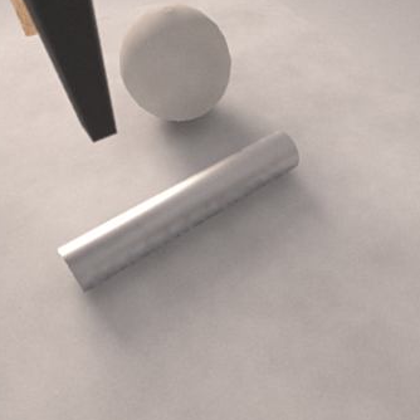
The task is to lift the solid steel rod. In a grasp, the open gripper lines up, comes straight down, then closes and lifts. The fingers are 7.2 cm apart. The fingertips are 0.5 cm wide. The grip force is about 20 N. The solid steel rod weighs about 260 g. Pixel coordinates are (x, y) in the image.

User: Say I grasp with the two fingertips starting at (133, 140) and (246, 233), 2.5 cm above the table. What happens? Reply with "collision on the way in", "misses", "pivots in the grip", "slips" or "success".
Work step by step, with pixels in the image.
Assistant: Way in: clear.
Between the pads: nothing. They close 0.5 cm short of it.
Answer: misses
